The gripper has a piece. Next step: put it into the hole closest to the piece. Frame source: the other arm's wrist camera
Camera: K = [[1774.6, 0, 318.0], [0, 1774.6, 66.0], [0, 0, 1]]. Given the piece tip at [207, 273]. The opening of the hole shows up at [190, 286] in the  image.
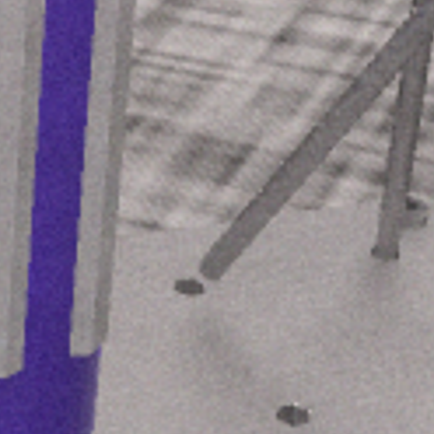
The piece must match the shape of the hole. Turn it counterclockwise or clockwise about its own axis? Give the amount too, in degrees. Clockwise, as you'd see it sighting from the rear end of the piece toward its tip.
Hard to tell from this view: probably between 13.0° clockwise and 43.0° counterclockwise. I'd look again from closer, or from another side.

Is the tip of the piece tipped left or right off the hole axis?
Left

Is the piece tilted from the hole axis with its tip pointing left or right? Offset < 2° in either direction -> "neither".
Left

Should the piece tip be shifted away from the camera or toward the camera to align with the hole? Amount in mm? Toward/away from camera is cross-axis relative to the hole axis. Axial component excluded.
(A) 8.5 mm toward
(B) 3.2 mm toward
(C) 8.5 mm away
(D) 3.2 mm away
D

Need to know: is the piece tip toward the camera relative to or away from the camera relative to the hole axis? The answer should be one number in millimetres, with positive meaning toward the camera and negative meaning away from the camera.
3.2
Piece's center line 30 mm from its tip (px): [367, 86]
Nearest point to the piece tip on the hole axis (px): [193, 257]
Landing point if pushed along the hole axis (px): [203, 303]
